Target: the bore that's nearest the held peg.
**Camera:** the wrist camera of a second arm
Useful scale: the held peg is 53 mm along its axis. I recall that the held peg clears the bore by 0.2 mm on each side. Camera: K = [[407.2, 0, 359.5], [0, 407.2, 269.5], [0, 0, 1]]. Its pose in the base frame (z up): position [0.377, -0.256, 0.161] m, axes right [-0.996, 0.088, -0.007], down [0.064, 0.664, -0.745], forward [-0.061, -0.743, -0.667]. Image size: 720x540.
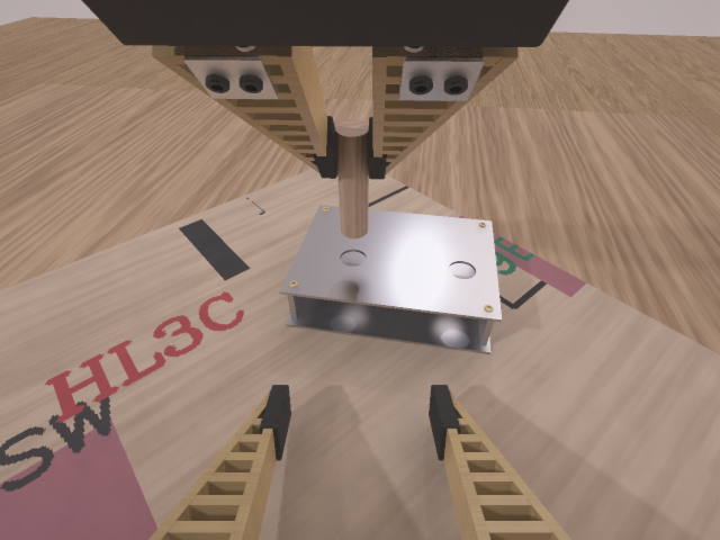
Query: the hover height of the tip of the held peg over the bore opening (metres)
0.0192
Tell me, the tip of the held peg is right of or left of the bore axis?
right
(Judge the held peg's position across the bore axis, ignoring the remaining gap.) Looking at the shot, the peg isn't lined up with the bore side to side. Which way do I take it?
Left
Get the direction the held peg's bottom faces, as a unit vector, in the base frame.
[-0.01, -0.12, -0.99]
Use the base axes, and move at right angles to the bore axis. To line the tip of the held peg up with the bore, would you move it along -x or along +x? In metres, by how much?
0.0009 m +x
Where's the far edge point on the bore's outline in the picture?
(352, 249)
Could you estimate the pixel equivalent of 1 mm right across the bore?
1.9
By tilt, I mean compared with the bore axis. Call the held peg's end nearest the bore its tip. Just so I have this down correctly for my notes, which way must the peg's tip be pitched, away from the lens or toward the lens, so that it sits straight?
Toward
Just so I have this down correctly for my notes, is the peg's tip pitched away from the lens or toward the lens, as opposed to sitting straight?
Away
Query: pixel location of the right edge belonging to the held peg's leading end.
(368, 229)
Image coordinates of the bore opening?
(353, 257)
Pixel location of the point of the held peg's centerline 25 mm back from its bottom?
(353, 187)
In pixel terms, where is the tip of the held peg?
(354, 229)
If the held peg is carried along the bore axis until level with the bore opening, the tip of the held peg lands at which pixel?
(355, 259)
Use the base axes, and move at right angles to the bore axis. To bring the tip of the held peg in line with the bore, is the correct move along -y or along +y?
-y
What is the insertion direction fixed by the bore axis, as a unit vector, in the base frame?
[0.00, 0.00, -1.00]
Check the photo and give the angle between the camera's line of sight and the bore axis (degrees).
50
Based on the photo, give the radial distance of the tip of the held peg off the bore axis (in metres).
0.0018
